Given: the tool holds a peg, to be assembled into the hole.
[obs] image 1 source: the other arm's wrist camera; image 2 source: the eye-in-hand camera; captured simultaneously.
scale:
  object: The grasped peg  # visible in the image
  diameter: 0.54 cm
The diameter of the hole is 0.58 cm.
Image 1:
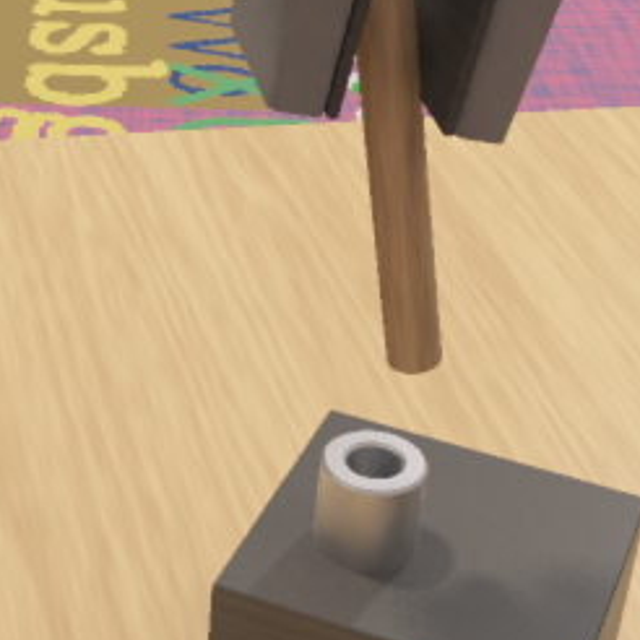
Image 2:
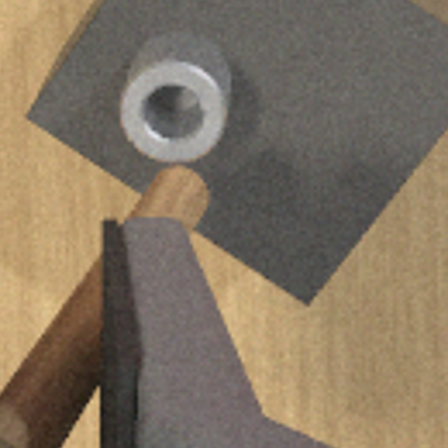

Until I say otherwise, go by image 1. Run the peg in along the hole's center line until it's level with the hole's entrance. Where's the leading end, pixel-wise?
[399, 473]
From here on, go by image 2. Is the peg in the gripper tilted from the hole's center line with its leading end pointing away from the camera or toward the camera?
Toward
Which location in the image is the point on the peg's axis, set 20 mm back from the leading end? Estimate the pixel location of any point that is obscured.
[112, 296]
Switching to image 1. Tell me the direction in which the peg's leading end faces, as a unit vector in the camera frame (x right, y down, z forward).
[0.13, 0.80, 0.58]
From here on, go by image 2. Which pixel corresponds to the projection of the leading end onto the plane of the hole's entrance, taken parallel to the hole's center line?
[191, 137]
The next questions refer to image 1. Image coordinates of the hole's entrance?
[374, 459]
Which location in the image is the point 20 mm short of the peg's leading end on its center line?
[398, 182]
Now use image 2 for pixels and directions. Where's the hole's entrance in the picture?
[172, 113]
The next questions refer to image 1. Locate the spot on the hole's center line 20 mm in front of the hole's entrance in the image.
[395, 293]
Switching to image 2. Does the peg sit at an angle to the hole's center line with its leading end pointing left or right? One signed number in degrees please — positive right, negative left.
11
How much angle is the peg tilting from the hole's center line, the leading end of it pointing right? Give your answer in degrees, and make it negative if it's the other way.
11
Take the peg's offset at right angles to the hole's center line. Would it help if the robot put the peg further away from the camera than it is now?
No
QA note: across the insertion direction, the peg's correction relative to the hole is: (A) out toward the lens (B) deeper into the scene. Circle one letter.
A
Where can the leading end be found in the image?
[180, 193]
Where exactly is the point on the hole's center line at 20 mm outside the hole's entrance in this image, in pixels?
[152, 193]
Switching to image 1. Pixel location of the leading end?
[414, 357]
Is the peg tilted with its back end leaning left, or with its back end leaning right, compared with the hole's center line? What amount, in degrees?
10° left
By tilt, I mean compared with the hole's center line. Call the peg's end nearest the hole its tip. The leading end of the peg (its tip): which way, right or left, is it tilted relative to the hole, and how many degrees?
Right, 10°
